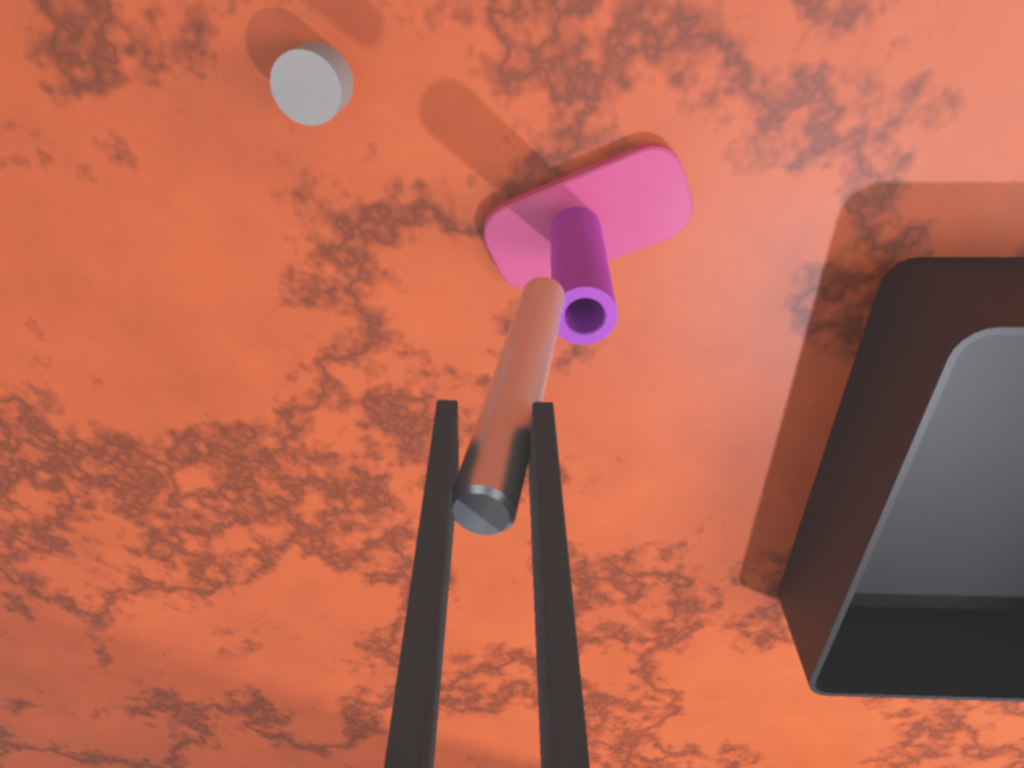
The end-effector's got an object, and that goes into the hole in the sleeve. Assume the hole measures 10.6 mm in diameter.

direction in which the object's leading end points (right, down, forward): [0.17, -0.56, 0.81]
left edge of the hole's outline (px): x=564, y=317
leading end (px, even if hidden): x=543, y=295

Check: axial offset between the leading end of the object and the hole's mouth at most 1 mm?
no
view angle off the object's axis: 27.4°
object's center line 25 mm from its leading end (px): x=528, y=350
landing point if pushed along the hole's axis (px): x=544, y=270
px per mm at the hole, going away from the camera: 3.4
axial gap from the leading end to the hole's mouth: 1.34 cm

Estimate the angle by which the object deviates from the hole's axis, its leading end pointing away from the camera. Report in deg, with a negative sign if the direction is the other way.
1.1
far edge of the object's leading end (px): x=545, y=311
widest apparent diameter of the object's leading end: 36 px
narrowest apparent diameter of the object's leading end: 32 px
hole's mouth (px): x=584, y=316

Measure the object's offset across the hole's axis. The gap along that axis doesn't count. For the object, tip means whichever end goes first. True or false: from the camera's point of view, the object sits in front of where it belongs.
True

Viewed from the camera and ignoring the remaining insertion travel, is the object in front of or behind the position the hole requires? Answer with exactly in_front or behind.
in_front
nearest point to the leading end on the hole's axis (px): x=587, y=343
